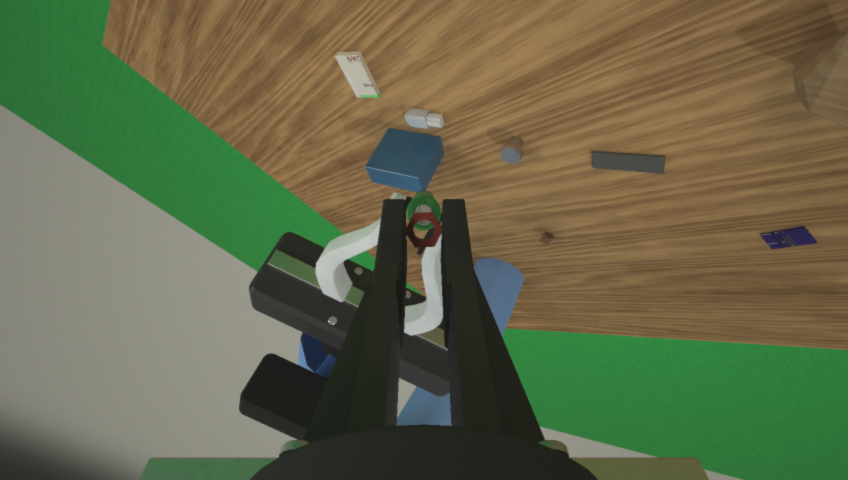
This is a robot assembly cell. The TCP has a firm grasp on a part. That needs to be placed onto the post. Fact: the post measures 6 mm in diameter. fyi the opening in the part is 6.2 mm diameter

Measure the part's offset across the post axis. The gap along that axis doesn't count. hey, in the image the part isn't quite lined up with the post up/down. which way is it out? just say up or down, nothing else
down
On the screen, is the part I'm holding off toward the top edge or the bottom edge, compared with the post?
bottom
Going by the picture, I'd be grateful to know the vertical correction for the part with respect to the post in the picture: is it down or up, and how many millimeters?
Up, 3.3 mm
